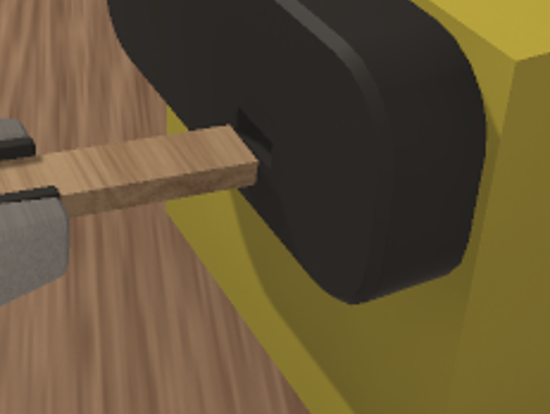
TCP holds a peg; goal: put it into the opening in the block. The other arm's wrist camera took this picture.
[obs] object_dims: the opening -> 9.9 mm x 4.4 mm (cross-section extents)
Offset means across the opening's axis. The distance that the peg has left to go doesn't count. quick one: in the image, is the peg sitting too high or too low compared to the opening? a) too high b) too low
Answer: b
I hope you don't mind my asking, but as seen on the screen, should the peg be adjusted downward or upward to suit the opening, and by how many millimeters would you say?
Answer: Upward, 2 mm
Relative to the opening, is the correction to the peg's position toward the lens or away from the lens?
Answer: Toward the lens
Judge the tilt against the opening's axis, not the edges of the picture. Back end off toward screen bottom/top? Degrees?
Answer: Toward screen top, 5°
